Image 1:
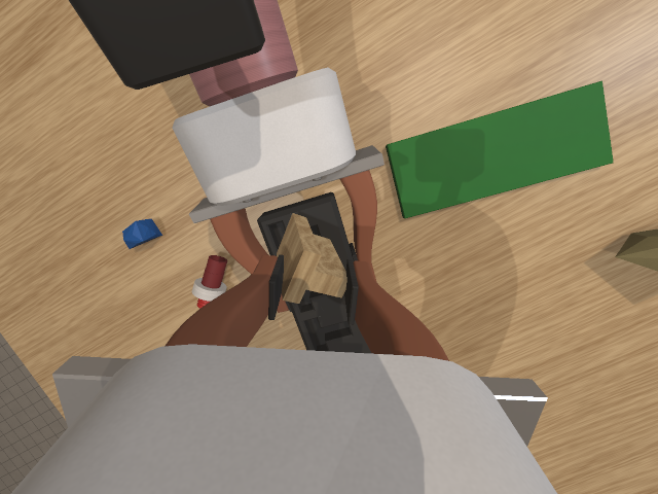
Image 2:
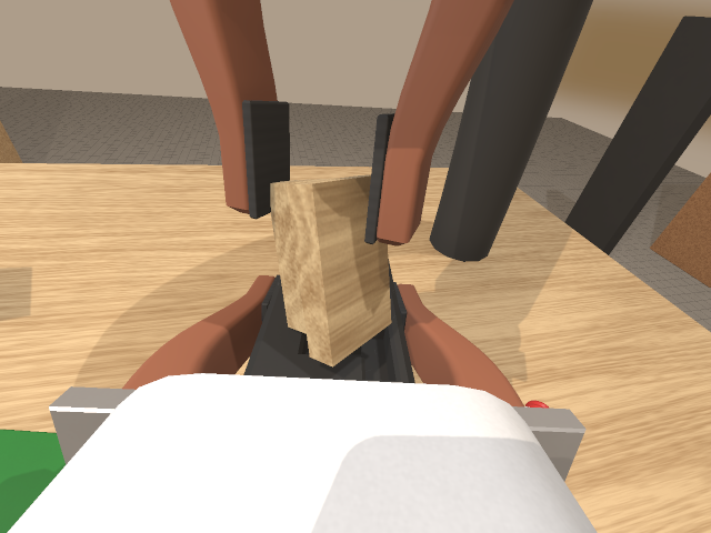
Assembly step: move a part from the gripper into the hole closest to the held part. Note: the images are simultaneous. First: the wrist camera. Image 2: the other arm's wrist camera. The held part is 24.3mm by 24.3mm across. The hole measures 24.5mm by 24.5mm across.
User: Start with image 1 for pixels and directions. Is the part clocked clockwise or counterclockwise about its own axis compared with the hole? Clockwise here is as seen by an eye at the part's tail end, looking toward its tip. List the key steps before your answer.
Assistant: Across its tip, its midline runs from (284, 234) to (326, 246)
Matched to the hole, that would run from (284, 248) to (327, 232)
So it's rolled about 40° clockwise
Final answer: Clockwise
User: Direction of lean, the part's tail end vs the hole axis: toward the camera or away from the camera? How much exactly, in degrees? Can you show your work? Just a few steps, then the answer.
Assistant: Tip at (306, 240)
30 mm back along its center line: (316, 270)
If it were straight, that would be at (301, 261)
The difference has a component of 6.0 px away from the camera
At about 2.13 px/mm, that's 6.0 / 2.13 = 2.8 mm
Its tail end leans asin(2.8 / 30) = 5° that way, so its tip points toward the camera
Final answer: Away, 5°
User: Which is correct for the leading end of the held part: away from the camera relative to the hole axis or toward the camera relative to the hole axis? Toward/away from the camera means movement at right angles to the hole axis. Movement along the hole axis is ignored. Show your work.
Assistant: Image 1: tip at (306, 240), hole at (297, 241)
Image 2: tip at (329, 330), hole at (348, 341)
Let g be the gap along the axis, d the offset away from image 1's camera, and s the offset to the right in image 1
s ≈ 4.4 mm
In image 1 it looks -1.7 mm out along the axis: 0.31 g + 0.95 d - 0.04 s = -1.7
In image 2 it looks 2.4 mm out along the axis: 0.74 g + 0.59 d + 0.33 s = 2.4
Solving: g = 3.5 mm, d = -2.7 mm
Final answer: Toward
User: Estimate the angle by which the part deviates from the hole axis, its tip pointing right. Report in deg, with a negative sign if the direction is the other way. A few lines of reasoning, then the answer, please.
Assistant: Tip at (306, 240)
30 mm back along its center line: (316, 270)
If it were straight, that would be at (301, 261)
The difference has a component of 16.7 px right
At about 2.28 px/mm, that's 16.7 / 2.28 = 7.3 mm
Its tail end leans asin(7.3 / 30) = 14° that way, so its tip points left
Final answer: -14
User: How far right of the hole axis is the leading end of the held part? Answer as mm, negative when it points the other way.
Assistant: +4.4
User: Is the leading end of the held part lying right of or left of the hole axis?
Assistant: Right
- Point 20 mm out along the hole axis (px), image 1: (293, 253)
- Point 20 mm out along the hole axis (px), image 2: (353, 281)
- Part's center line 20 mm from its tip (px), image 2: (322, 261)
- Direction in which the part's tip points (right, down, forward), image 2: [0.08, 0.95, 0.29]
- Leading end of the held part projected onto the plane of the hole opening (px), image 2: (329, 340)
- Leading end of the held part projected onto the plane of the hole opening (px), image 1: (306, 238)
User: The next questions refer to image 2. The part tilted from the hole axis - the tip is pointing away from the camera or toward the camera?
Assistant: Toward
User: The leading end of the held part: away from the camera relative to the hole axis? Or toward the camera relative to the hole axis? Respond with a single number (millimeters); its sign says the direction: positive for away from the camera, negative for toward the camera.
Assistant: -0.1
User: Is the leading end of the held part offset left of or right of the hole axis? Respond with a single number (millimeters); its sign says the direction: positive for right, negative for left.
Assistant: -5.2
